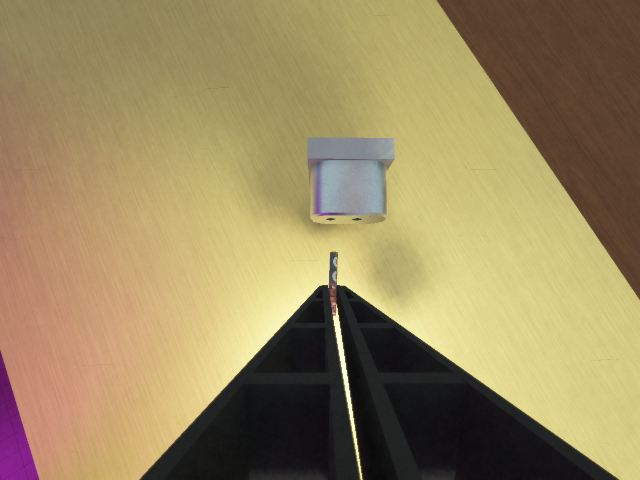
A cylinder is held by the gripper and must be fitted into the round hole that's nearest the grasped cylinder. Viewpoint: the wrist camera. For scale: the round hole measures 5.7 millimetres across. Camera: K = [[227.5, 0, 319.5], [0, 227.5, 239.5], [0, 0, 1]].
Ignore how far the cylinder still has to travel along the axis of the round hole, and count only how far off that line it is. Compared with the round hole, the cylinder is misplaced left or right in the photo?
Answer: Right

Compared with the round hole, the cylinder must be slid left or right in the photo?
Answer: Left

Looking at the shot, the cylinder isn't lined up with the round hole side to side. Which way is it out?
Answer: Right

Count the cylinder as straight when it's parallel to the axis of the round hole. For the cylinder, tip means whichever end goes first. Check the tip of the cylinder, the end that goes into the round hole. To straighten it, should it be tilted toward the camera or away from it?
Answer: Toward the camera

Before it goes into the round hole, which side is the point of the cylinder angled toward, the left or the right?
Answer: It's angled toward the right.
